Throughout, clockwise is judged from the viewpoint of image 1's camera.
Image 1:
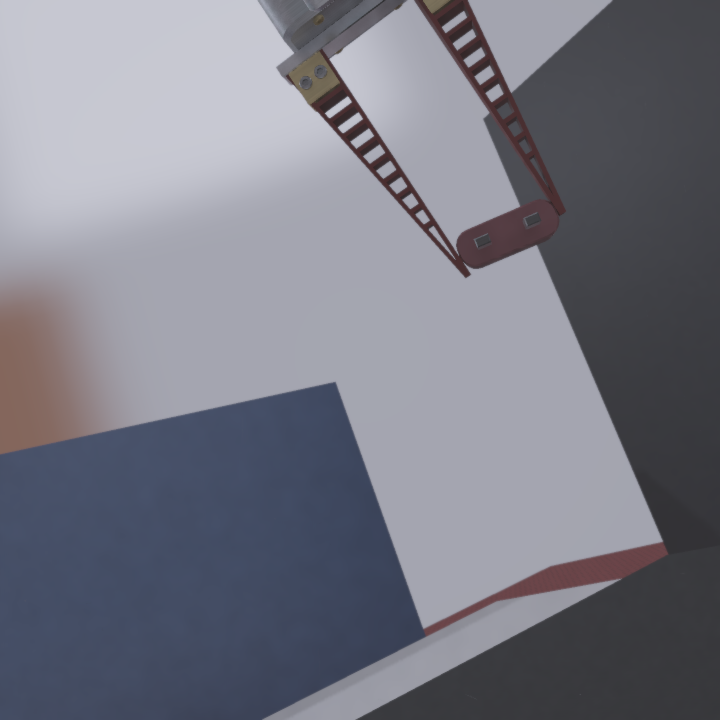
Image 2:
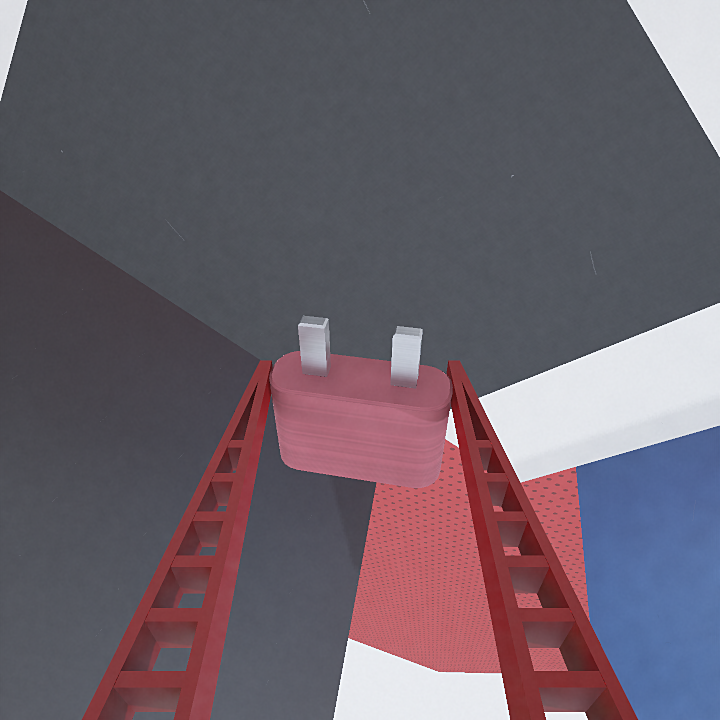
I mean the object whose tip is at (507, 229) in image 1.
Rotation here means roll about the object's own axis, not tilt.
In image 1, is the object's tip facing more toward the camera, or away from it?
toward
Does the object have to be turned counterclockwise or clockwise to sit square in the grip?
counterclockwise
